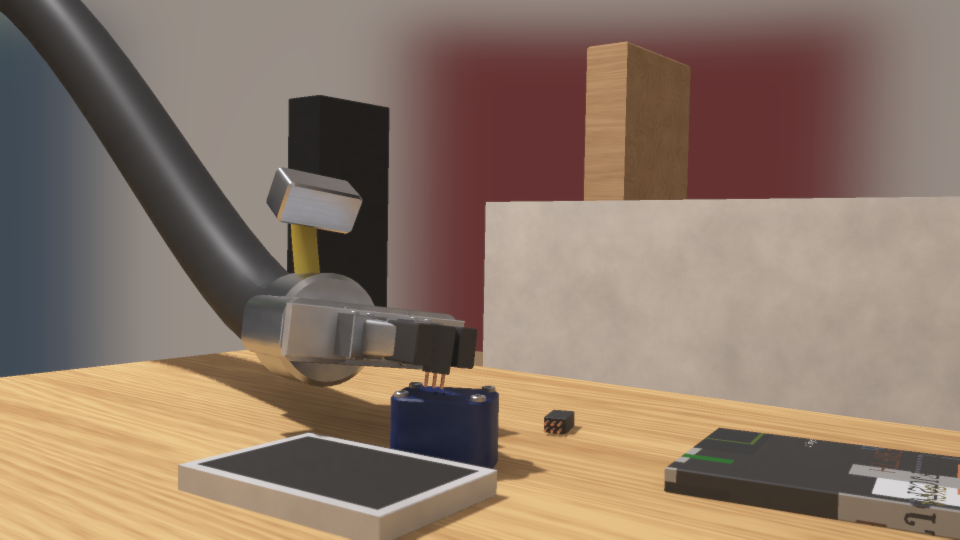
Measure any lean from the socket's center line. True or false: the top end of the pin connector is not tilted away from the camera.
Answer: False
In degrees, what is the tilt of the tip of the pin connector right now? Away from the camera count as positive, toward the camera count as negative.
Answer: -9°
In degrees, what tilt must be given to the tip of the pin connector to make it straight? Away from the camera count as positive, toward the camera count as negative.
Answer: +9°
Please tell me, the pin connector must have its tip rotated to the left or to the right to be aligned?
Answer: To the right.
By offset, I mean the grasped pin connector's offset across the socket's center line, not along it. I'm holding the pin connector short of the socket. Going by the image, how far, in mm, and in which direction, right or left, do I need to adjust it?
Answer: 4.6 mm, right
